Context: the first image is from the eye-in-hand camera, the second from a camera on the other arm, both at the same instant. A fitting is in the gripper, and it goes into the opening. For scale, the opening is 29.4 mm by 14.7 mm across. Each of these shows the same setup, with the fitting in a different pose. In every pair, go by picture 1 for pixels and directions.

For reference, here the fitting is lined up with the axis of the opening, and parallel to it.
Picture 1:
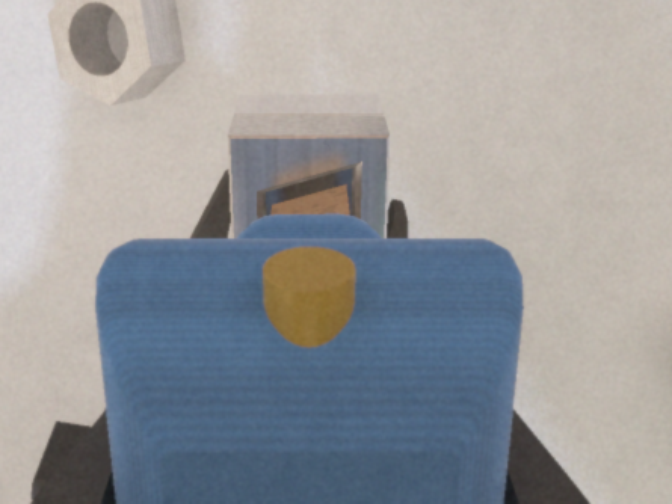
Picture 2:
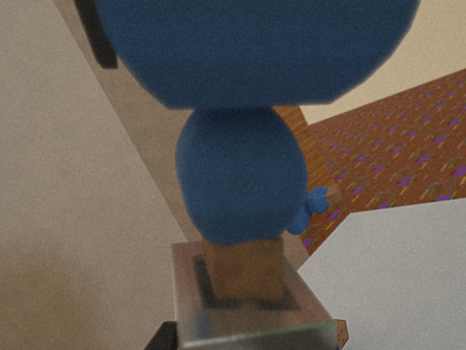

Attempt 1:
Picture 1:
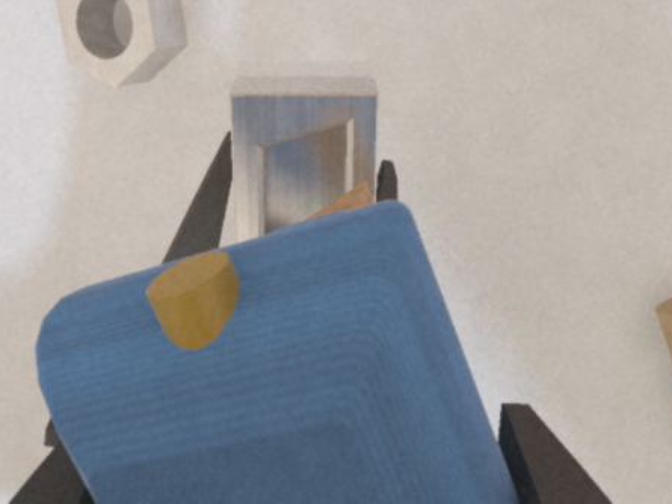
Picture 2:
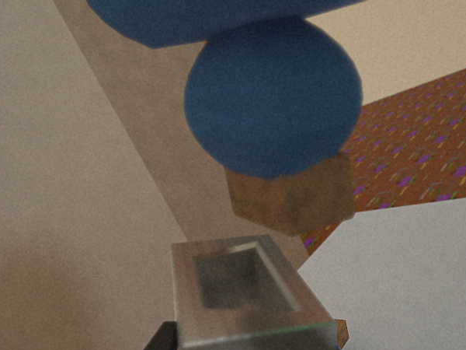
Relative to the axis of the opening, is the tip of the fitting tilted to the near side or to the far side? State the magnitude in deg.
1° to the far side

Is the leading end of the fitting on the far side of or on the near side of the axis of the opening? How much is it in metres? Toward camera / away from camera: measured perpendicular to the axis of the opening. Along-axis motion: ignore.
0.0040 m to the far side

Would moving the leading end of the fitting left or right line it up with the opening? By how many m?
0.0087 m left

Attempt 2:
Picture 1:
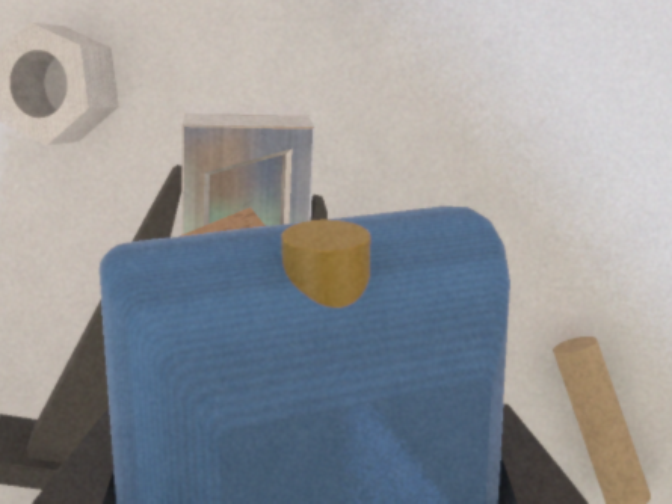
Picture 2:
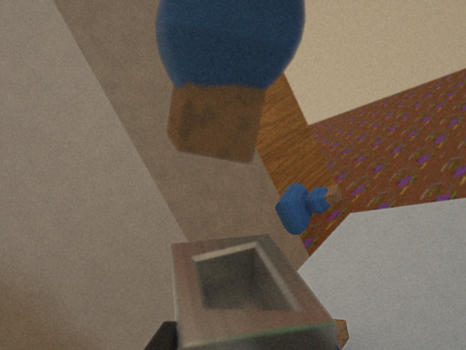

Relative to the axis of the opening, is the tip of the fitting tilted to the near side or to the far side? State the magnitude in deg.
1° to the near side

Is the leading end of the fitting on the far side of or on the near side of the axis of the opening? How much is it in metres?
0.0002 m to the near side

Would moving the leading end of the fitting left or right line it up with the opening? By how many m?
0.0059 m right

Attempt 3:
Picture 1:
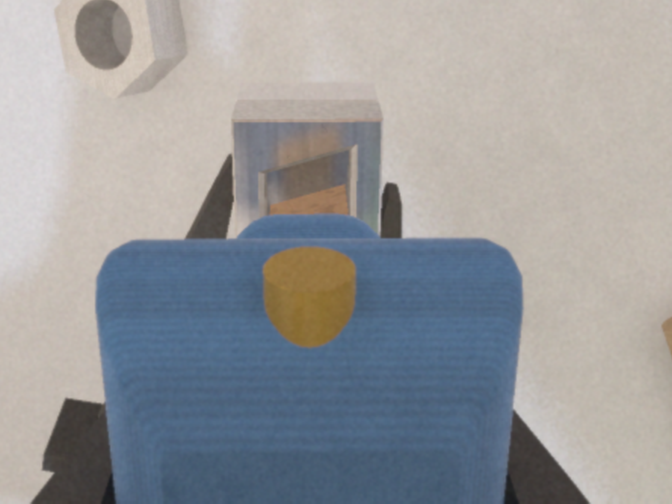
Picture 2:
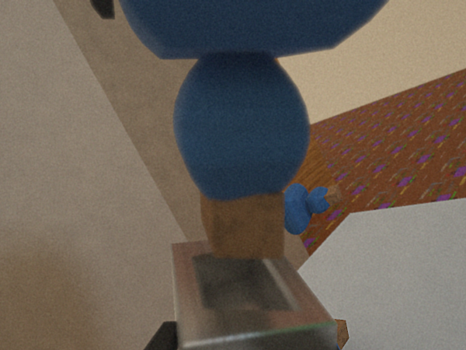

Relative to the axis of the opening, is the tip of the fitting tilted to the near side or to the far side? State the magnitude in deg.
0°

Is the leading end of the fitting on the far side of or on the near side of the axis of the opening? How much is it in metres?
0.0000 m

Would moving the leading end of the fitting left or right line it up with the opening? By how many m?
0.0000 m
